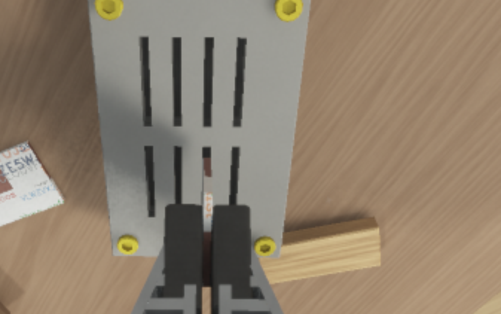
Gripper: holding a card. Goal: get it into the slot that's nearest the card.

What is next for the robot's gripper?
Swing the card's rear end 12° away from the camera, pivoting on its leading end. Then push it straight in.

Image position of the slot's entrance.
(206, 183)

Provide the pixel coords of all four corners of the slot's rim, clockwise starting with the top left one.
(202, 146), (211, 146), (209, 218), (201, 218)

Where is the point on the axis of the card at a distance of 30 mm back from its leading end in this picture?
(207, 238)

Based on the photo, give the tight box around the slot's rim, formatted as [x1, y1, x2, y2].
[201, 146, 211, 218]

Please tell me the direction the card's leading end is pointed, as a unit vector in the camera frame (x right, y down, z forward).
[0.02, -0.40, 0.92]

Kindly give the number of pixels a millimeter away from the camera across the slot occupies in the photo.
2.9

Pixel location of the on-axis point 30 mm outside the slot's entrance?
(206, 240)

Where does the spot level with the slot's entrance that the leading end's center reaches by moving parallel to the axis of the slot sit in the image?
(206, 183)

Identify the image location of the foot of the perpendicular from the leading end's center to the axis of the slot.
(206, 198)
